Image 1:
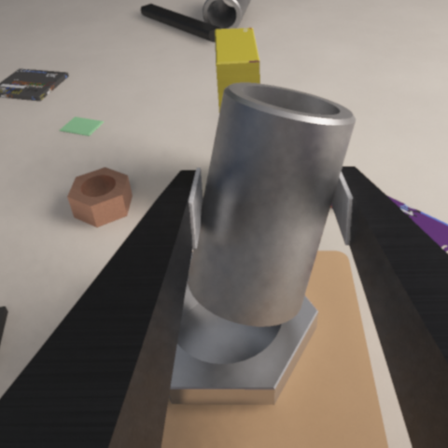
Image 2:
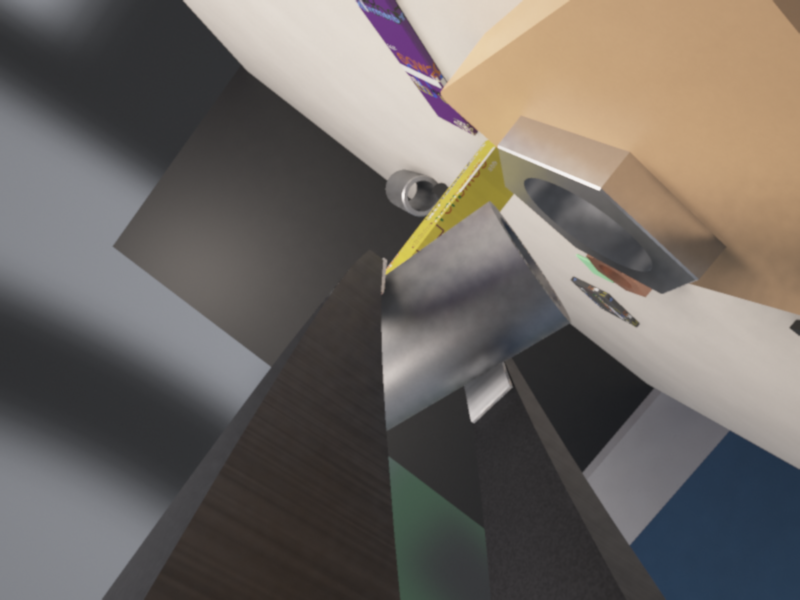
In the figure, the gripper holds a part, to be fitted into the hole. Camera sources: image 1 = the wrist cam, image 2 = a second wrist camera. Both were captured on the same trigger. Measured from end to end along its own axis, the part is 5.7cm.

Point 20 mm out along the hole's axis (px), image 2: x=532, y=290
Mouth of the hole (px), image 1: x=225, y=310
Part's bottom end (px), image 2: x=530, y=260
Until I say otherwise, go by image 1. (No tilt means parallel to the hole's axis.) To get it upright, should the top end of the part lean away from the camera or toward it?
toward
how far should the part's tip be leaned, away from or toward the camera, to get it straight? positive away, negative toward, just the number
+16°
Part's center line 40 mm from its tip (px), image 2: x=396, y=347
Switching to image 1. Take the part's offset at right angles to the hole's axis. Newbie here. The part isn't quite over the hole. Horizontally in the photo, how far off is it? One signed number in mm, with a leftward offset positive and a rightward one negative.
-6.4 mm
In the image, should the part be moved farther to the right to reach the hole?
No
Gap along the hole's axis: 15.2 mm
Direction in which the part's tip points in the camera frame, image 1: [-0.20, 0.92, 0.33]
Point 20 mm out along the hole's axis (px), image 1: x=222, y=268
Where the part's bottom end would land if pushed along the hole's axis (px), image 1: x=246, y=318
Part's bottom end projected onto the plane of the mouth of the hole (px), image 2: x=571, y=209
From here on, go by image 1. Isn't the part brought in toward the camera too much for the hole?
Yes
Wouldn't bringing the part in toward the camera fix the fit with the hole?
No
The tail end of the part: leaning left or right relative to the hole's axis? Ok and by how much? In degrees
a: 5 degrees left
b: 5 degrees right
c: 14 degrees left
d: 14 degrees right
d
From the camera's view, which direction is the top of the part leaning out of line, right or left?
Right
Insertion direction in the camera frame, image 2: [0.61, -0.79, -0.08]
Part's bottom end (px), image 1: x=245, y=287
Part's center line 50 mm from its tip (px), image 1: x=284, y=125
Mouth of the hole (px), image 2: x=584, y=225
